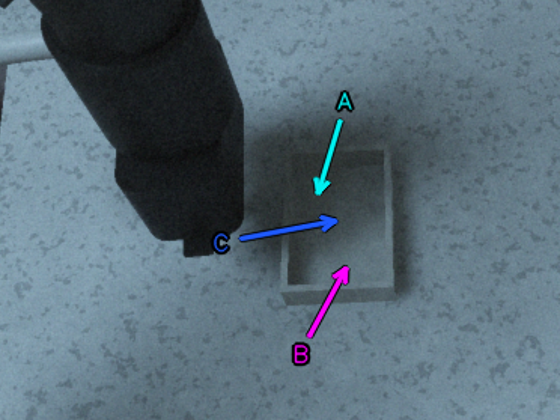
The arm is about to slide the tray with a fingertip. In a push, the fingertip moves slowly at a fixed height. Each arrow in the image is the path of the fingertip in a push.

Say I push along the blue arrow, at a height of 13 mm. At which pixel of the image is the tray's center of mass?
(339, 225)

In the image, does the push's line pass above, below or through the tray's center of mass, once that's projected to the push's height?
Through it

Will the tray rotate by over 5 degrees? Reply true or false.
false
